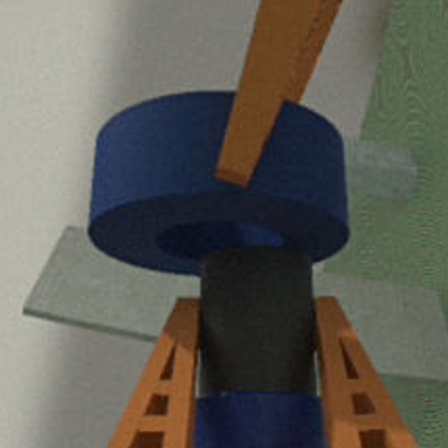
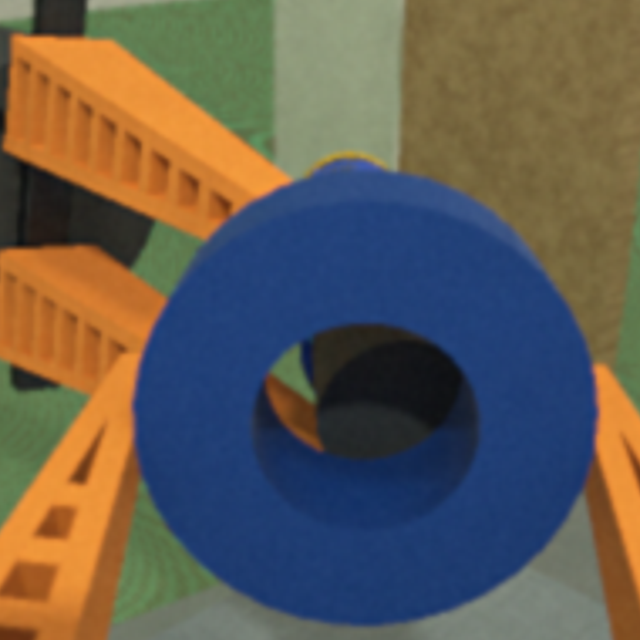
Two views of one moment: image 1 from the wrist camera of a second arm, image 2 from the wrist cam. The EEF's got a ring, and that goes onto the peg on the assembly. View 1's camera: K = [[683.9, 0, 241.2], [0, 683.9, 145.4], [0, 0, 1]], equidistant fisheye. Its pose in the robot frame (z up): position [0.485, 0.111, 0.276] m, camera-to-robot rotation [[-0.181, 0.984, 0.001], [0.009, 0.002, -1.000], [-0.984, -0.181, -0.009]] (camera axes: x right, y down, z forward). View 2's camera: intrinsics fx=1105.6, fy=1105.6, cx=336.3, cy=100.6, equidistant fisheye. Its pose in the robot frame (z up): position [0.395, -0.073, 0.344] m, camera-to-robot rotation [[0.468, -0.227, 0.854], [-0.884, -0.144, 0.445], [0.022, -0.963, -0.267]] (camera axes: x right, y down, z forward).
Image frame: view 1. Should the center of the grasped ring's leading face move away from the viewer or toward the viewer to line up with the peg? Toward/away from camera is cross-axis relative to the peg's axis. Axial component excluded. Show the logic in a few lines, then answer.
View 1: leading end at (218, 243), peg at (256, 264)
View 2: leading end at (364, 369), peg at (403, 421)
Let g be the gap along the axis, d the offset away from view 1's camera, and s the offset to the right in view 1
s ≈ -7.5 mm
In view 1 it looks 4.2 mm out along the axis: 0.94 g - 0.34 d - 0.01 s = 4.2
In view 2 it looks -3.2 mm across the axis (right is positive): 0.94 d - 0.34 s = -3.2
Solving: g = 2.2 mm, d = -6.1 mm
So: Away
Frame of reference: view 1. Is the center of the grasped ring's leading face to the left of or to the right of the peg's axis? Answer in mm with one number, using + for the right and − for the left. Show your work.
Leading end at (218, 243), peg at (256, 264)
Gap along the axis ≈ 2.2 mm
Pushed straight on, it lands at (218, 253)
Its miss has a component of 38.1 px to the left
Scale that way ≈ 5.05 px/mm
Offset = 38.1 / 5.05 = 7.5 mm
So: -7.5
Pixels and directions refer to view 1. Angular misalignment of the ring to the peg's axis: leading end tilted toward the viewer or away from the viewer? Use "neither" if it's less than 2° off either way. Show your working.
Leading end at (218, 243)
10 mm back along its center line: (219, 196)
If it were straight, that would be at (219, 197)
The difference has a component of 1.2 px toward the viewer
At about 2.13 px/mm, that's 1.2 / 2.13 = 0.6 mm
Its tail end leans asin(0.6 / 10) = 3° that way, so its leading end points away from the viewer
So: Away
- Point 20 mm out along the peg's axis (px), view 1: (255, 176)
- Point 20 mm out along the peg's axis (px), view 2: (421, 490)
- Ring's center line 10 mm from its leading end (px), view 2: (364, 399)
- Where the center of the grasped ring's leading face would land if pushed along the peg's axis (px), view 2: (362, 363)
